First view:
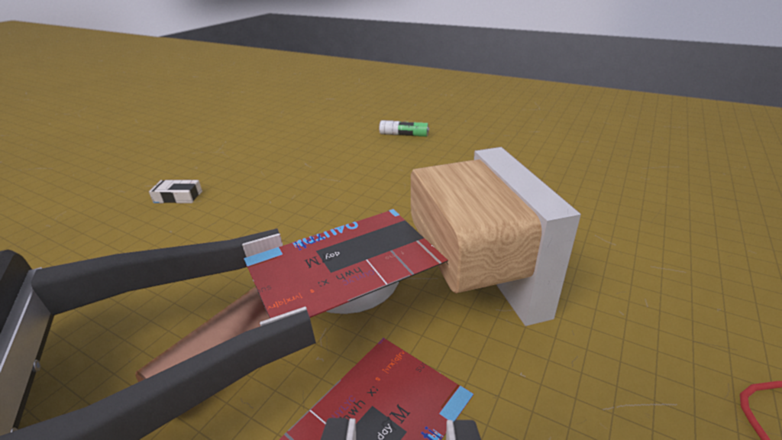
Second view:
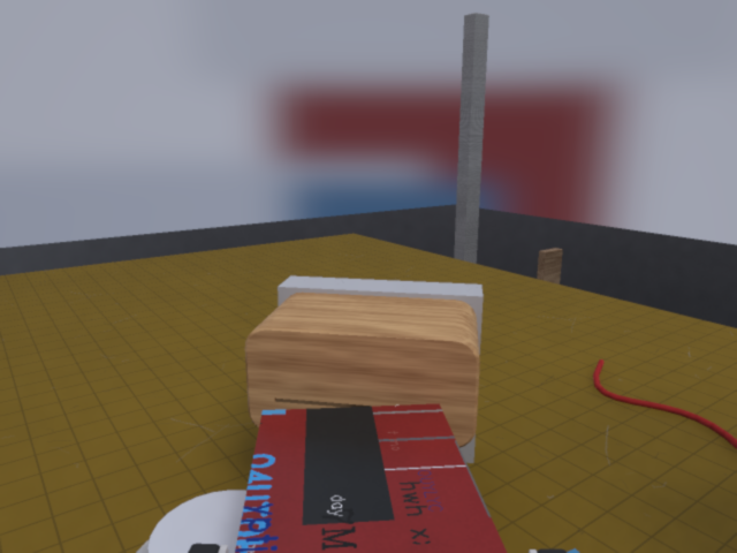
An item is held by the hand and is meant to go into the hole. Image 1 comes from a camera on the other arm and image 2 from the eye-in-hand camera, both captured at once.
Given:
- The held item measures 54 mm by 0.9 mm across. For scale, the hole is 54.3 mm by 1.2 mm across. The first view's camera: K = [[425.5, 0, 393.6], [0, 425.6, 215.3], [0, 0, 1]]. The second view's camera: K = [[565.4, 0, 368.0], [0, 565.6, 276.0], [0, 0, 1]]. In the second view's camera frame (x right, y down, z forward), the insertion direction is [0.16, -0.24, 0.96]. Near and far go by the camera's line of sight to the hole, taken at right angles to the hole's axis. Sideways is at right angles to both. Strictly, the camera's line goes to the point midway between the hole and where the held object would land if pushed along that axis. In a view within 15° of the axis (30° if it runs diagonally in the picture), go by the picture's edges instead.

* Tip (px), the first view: (418, 233)
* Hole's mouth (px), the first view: (430, 235)
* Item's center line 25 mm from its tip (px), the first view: (377, 248)
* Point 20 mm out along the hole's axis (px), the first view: (395, 242)
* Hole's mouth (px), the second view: (356, 406)
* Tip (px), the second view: (352, 407)
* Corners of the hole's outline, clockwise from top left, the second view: (277, 398), (439, 411), (439, 414), (277, 401)
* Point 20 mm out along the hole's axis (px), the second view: (343, 439)
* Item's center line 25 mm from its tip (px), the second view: (357, 452)
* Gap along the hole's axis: 7 mm
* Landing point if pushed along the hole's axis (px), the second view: (356, 398)
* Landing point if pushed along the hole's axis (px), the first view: (430, 230)

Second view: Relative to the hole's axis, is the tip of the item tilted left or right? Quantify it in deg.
13.5° left

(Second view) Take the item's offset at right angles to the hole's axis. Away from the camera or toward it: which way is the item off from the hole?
toward

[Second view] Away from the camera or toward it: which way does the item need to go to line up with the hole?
away

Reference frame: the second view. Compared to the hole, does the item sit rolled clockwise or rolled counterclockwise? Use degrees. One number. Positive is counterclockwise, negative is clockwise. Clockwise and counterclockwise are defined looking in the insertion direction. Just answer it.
0.0

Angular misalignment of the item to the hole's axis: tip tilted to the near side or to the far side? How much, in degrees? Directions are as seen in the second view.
5.0° to the far side
